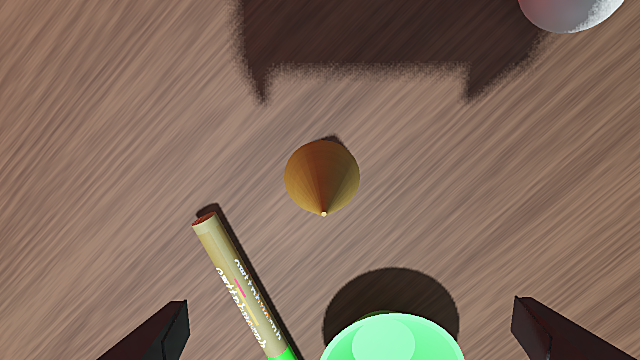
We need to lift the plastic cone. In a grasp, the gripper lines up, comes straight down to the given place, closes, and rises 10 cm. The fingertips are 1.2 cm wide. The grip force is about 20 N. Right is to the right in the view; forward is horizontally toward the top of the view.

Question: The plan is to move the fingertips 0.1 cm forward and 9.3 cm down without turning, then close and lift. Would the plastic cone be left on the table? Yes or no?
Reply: No
